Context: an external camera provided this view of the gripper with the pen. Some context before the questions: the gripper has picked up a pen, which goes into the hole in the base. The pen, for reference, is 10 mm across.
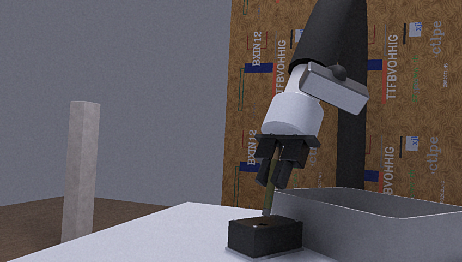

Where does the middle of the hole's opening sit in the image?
[263, 224]
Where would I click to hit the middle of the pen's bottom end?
[265, 216]
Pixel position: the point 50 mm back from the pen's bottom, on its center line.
[273, 173]
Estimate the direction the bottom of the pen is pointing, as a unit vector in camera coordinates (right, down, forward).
[-0.20, 0.95, -0.25]
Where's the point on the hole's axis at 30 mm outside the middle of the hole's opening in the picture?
[264, 198]
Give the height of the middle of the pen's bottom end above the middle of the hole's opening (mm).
11 mm
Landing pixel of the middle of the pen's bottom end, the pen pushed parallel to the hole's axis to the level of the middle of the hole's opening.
[265, 225]
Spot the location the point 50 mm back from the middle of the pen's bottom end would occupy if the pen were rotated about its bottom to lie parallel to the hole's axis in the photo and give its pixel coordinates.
[267, 172]
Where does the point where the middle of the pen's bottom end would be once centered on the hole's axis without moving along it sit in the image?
[263, 215]
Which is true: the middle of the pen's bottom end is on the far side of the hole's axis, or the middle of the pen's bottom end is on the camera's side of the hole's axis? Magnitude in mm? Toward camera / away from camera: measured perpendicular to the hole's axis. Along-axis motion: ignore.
Hard to tell from this view: probably between 21 mm to the camera's side and 0 mm. I'd look again from closer, or from another side.
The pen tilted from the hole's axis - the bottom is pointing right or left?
Left
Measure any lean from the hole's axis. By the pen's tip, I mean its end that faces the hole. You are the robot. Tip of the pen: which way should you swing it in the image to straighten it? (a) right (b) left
a
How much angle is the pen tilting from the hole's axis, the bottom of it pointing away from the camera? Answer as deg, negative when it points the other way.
-13.4
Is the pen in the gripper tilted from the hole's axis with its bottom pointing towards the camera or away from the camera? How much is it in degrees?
Towards, 13.4 degrees
